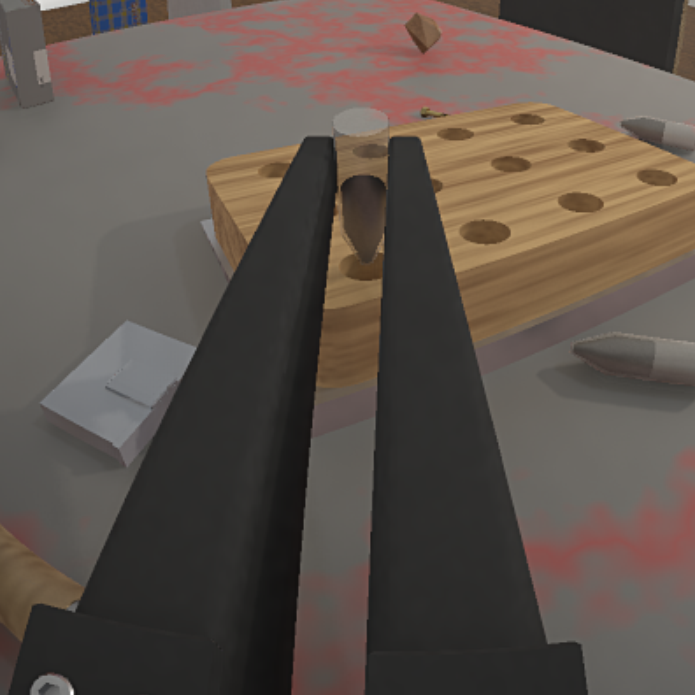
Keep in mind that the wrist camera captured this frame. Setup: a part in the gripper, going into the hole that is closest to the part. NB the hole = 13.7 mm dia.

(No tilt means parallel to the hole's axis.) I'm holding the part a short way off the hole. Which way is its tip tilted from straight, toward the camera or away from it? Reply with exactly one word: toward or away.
away

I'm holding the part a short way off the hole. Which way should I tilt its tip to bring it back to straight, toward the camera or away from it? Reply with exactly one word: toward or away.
toward

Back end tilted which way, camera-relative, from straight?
Toward the camera.
